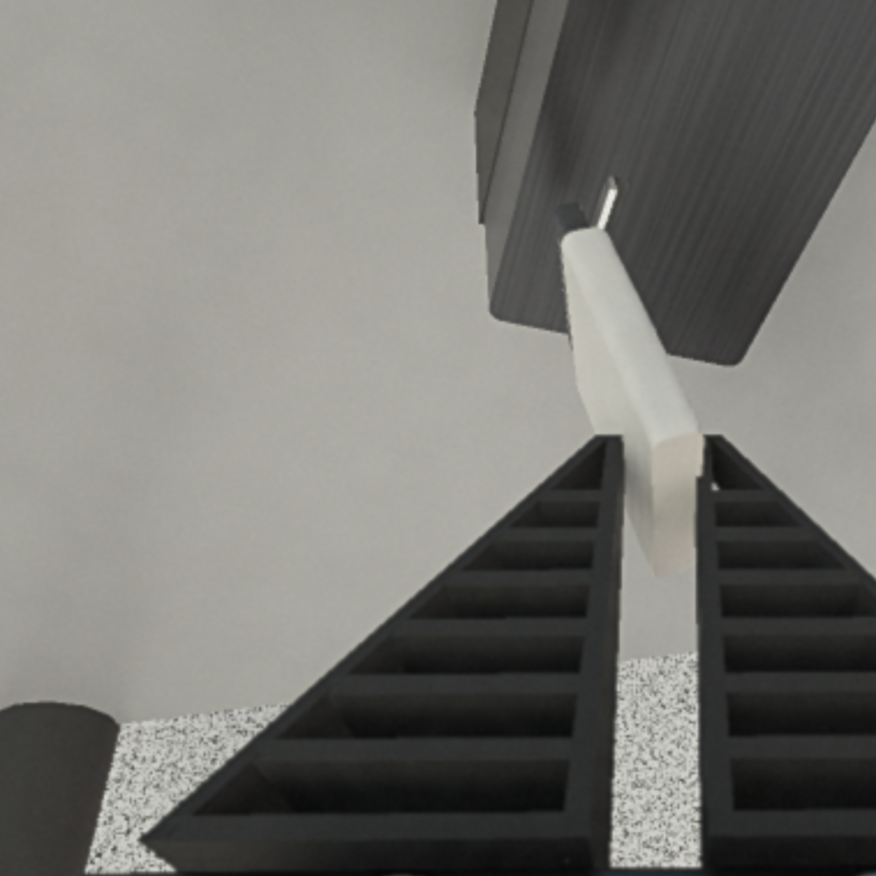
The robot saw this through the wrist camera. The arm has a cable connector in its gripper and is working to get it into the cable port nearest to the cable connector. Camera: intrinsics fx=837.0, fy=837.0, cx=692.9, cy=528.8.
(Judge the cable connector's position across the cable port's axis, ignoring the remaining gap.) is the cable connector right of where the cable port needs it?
no

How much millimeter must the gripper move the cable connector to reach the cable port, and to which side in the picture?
4.6 mm to the right

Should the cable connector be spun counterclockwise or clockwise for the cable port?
Clockwise

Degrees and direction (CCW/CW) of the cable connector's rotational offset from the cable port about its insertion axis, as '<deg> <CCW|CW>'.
21 CCW

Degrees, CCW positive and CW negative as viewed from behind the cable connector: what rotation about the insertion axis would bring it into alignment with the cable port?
-21°

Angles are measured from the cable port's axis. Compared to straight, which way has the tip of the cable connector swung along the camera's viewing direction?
Toward the camera

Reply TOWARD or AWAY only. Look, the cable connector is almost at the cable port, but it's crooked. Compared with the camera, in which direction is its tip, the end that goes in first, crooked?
TOWARD

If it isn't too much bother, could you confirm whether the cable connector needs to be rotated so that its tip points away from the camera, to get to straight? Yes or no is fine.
Yes

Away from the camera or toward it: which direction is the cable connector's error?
Toward the camera.

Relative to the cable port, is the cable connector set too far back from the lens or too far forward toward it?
Too far forward toward the lens, 10.5 mm.

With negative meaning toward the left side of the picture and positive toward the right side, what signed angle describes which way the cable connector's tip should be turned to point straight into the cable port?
+10°

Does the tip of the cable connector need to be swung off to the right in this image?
Yes.

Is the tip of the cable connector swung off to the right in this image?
No.
